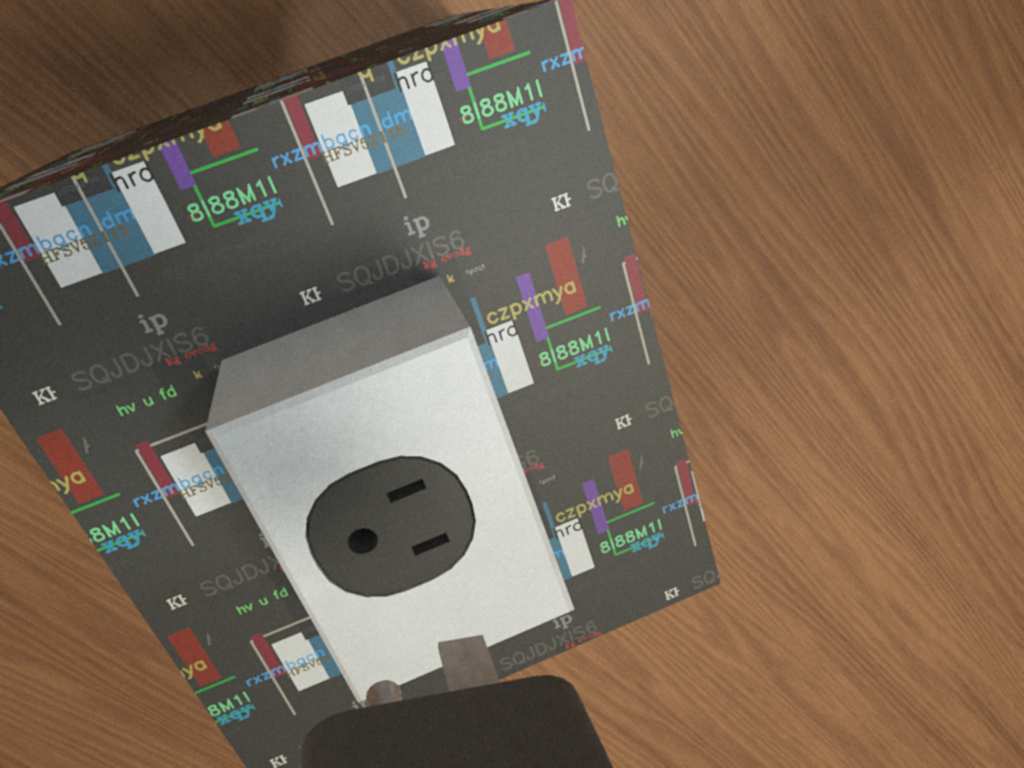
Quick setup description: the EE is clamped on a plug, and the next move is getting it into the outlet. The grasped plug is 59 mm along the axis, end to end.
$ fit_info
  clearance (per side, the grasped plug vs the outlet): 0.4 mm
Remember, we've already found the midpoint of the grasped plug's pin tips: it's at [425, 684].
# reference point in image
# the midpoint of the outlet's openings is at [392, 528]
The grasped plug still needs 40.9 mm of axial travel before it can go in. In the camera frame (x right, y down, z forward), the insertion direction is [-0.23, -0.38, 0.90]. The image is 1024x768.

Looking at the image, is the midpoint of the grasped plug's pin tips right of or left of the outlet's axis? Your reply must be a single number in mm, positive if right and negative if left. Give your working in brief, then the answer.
Leading end at [425, 684], outlet at [392, 528]
Gap along the axis ≈ 40.9 mm
Pushed straight in, it lands at [394, 528]
Its miss has a component of 1.3 px right
Scale that way ≈ 5.5 px/mm
Offset = 1.3 / 5.5 = 0.2 mm
So: 0.2
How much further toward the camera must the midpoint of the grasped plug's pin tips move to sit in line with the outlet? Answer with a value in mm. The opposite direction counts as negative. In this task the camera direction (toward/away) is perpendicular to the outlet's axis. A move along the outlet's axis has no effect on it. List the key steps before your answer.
Leading end at [425, 684], outlet at [392, 528]
Gap along the axis ≈ 40.9 mm
Pushed straight in, it lands at [394, 528]
Its miss has a component of 0.3 px toward the camera
Scale that way ≈ 4.61 px/mm
Offset = 0.3 / 4.61 = 0.1 mm
So: -0.1
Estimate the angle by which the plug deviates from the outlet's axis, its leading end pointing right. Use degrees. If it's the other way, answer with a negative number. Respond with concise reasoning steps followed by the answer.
Leading end at [425, 684]
10 mm back along its center line: [437, 737]
If it were straight, that would be at [435, 738]
The difference has a component of 2.0 px right
At about 7.89 px/mm, that's 2.0 / 7.89 = 0.3 mm
Its back end leans asin(0.3 / 10) = 2° that way, so its leading end points left
So: -2
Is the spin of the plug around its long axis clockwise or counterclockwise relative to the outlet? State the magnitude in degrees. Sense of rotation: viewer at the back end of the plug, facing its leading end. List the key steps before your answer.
Across its leading end, its midline runs from [365, 694] to [482, 673]
Matched to the outlet, that would run from [370, 709] to [479, 659]
So it's rolled about 19° clockwise
So: 19° clockwise
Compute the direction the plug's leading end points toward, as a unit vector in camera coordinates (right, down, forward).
[-0.26, -0.35, 0.90]
